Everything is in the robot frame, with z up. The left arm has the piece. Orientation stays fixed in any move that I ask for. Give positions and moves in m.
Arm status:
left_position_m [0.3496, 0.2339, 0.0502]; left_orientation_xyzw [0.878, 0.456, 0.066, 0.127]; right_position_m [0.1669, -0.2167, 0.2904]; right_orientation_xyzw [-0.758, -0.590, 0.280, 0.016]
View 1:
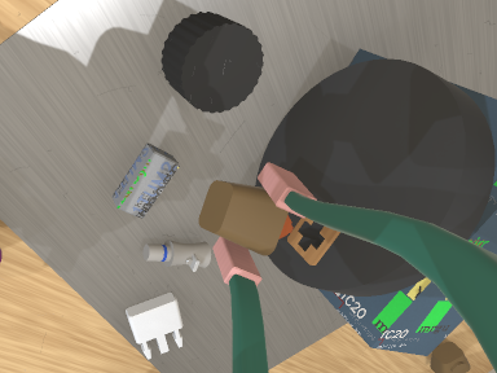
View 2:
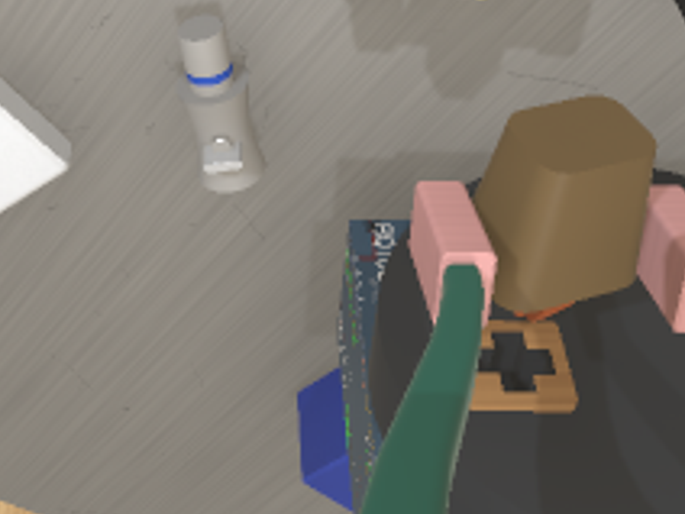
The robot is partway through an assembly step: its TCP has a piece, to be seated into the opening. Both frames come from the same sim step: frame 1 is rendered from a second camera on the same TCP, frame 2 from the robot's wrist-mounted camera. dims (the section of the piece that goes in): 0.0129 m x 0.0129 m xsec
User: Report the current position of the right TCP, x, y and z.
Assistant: [0.1669, -0.2167, 0.2904]
